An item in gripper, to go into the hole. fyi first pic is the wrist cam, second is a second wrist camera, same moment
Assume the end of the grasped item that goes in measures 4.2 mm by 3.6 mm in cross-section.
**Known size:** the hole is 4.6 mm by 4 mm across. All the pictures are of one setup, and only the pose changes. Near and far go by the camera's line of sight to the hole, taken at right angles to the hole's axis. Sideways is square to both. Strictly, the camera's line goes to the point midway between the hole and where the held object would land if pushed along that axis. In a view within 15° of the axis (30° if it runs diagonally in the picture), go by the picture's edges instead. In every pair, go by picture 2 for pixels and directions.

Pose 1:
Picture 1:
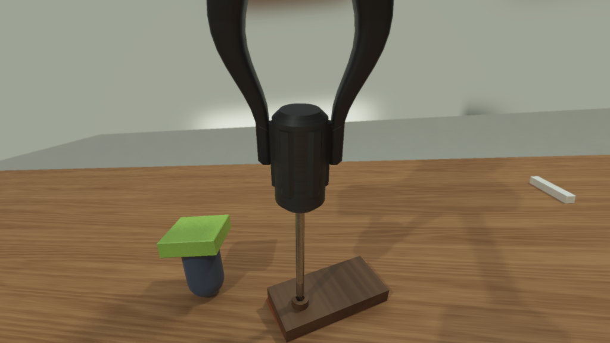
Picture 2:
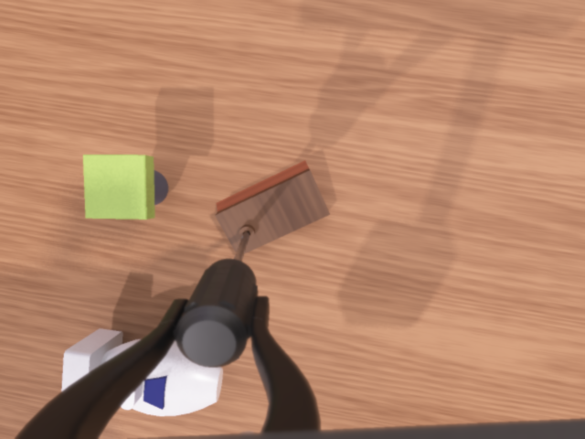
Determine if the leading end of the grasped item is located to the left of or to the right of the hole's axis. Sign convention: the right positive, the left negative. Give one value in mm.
0.0
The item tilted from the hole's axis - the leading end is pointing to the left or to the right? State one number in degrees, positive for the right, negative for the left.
0
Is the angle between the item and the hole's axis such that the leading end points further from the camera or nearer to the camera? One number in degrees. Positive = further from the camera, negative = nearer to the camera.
0
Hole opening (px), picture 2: [246, 234]
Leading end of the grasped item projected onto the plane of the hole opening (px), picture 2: [246, 234]

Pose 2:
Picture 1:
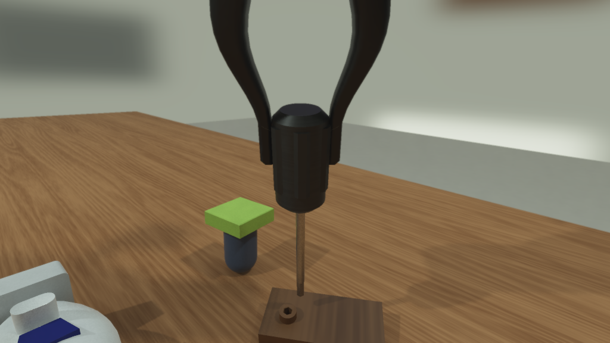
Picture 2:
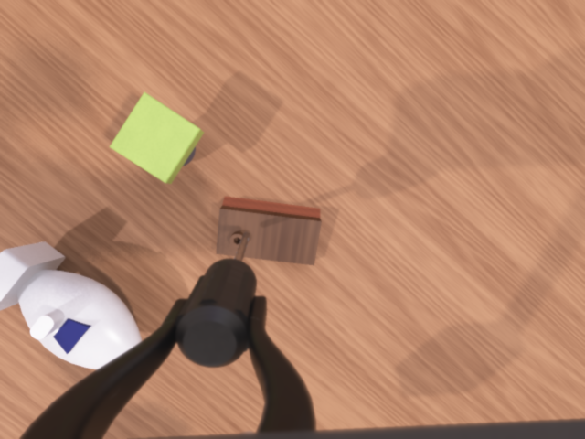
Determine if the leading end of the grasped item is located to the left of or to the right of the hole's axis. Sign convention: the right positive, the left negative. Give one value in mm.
3.9
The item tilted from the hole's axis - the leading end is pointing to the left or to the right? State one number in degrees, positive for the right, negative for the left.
0
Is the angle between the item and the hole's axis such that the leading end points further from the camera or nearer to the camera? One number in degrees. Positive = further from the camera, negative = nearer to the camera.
0
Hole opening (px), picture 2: [237, 241]
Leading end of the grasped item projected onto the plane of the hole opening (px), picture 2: [247, 231]

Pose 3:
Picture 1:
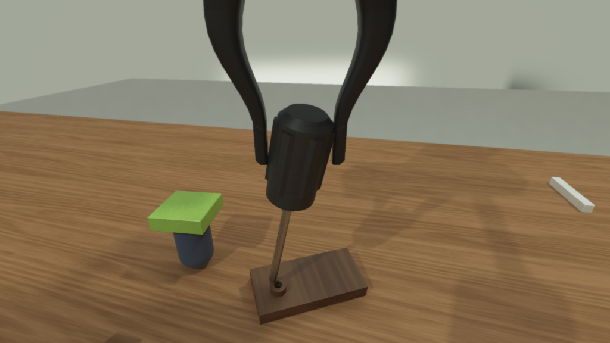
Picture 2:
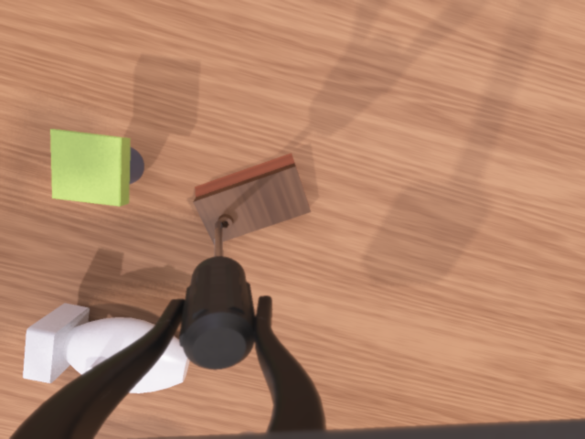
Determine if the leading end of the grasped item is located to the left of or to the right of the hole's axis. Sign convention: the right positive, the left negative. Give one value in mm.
-3.4
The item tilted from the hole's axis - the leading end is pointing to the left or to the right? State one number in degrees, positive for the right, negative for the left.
-7
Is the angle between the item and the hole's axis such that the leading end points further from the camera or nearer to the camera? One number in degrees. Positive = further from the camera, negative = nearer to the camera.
4
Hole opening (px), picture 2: [224, 224]
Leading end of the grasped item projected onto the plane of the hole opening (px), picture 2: [219, 222]

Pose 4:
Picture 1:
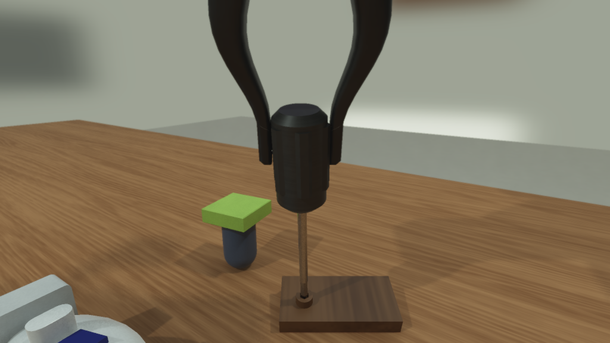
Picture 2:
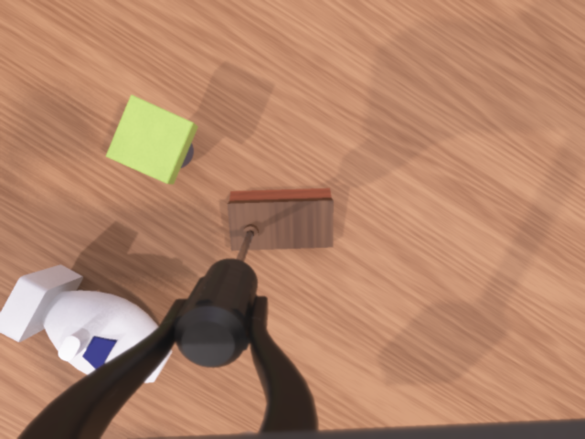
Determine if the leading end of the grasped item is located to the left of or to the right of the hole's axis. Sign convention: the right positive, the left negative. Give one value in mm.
-0.1
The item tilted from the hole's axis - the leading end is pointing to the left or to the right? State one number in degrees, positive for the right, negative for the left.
1
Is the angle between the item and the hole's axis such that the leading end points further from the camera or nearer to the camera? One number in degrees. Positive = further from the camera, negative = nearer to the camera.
-1
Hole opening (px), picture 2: [250, 233]
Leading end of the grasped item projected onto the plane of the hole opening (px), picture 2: [250, 233]
